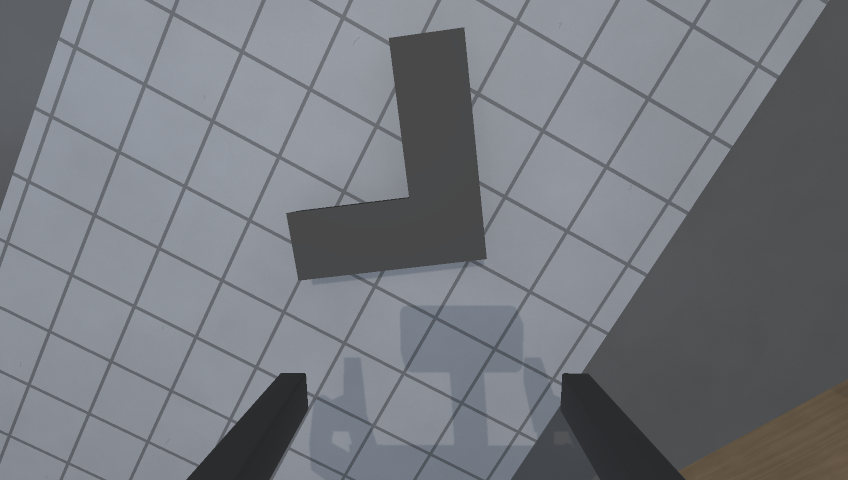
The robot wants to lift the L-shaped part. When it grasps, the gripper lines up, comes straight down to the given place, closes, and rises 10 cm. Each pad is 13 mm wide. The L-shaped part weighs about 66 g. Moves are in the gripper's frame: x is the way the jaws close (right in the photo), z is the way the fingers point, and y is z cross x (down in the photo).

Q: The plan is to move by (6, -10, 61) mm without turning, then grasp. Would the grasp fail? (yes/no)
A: yes
